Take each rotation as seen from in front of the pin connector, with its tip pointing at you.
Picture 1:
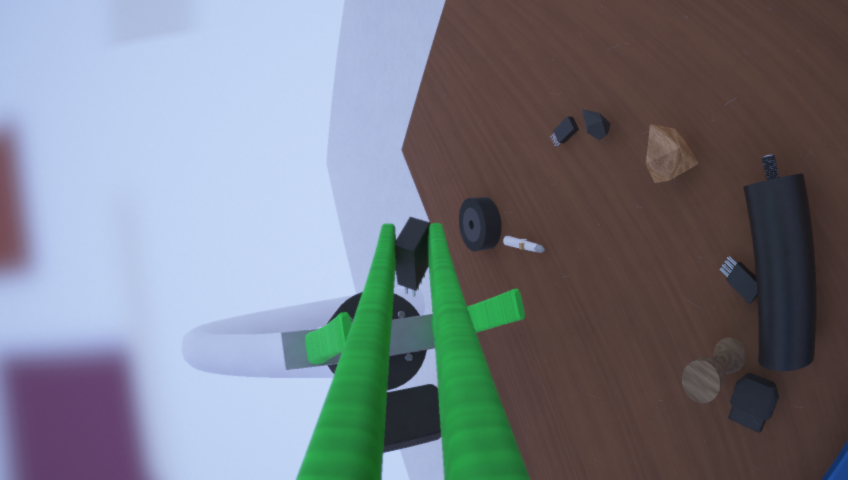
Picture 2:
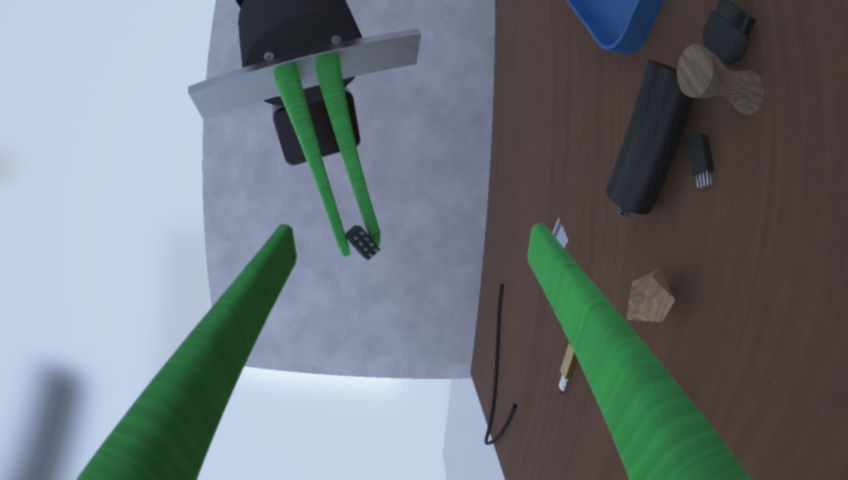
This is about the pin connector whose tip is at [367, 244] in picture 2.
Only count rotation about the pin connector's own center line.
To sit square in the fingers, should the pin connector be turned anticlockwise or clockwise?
clockwise
